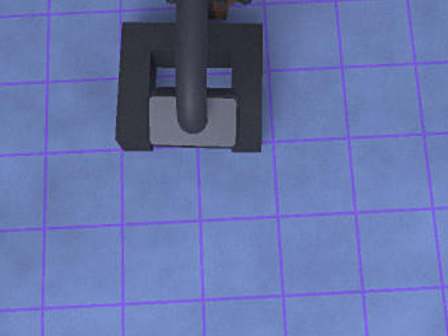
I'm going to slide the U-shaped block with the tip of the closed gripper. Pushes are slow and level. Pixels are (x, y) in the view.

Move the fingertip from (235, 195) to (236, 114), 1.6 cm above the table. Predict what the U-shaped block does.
It slides, and turns counterclockwise by about 15° (seen from above).
